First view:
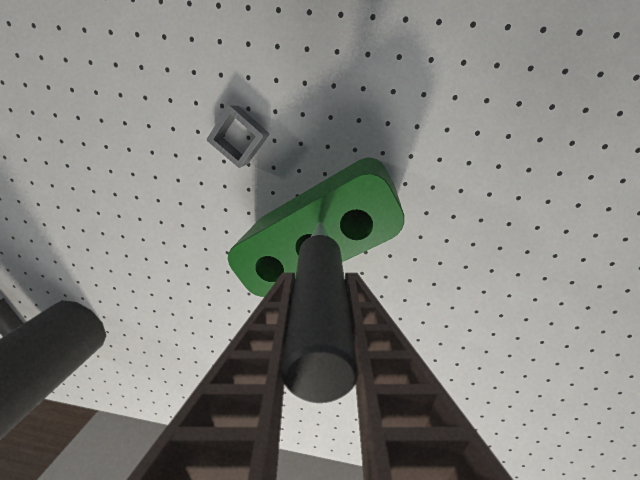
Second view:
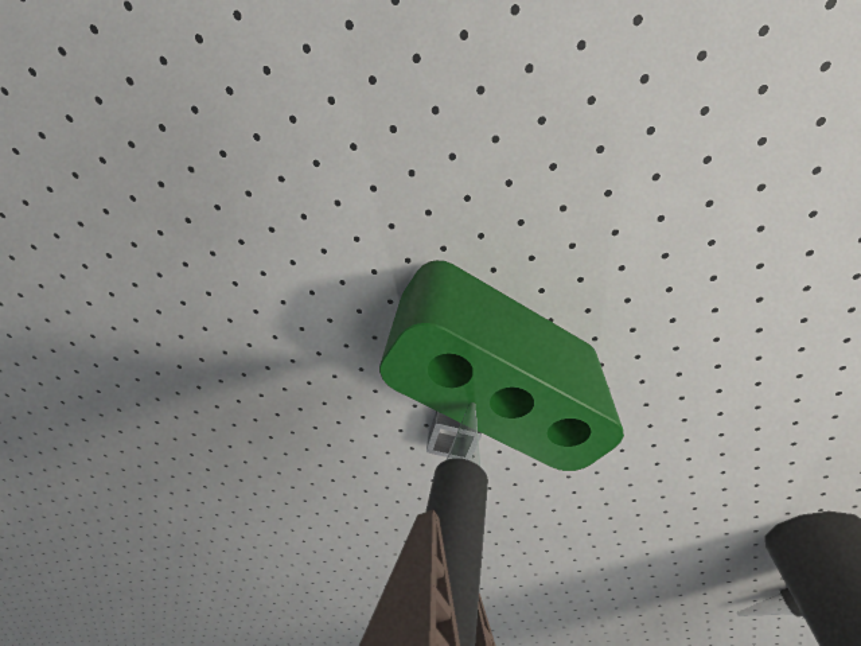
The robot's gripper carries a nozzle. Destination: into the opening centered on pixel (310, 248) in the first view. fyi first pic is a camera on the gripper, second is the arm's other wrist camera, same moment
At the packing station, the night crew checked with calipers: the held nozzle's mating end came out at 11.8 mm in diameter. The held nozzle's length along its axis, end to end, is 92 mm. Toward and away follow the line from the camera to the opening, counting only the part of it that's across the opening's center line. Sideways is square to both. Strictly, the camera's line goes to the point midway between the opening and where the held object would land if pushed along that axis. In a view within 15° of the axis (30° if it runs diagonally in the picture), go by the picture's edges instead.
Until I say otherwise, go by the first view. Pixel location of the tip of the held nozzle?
(320, 224)
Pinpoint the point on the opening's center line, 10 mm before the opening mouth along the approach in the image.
(306, 257)
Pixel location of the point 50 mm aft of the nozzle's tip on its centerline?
(320, 275)
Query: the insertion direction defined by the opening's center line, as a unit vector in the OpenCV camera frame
[0.14, -0.40, 0.91]
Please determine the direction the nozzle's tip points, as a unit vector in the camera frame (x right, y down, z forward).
[0.00, -0.38, 0.92]
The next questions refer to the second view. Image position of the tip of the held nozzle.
(472, 404)
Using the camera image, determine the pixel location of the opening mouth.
(511, 403)
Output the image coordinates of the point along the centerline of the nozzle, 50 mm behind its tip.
(453, 529)
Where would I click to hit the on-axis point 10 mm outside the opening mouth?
(513, 425)
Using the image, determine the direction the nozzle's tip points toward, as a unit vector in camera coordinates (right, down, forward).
[0.18, -0.46, 0.87]
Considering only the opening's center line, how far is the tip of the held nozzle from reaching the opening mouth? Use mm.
0.3 mm
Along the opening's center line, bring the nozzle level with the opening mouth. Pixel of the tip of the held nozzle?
(472, 404)
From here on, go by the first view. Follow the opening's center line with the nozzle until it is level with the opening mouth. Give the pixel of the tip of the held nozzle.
(320, 223)
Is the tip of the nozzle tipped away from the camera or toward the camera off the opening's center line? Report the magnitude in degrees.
away, 4°
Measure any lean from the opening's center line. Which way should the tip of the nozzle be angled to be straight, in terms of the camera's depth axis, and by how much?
Toward the camera, 4°
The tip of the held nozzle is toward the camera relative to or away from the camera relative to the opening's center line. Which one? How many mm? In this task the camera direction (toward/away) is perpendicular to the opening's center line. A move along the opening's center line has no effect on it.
toward, 14.0 mm
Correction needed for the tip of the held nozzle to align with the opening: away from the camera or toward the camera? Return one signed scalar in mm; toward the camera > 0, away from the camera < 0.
-14.0
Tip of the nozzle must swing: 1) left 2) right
2
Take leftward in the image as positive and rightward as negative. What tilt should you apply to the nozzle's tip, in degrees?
-7°
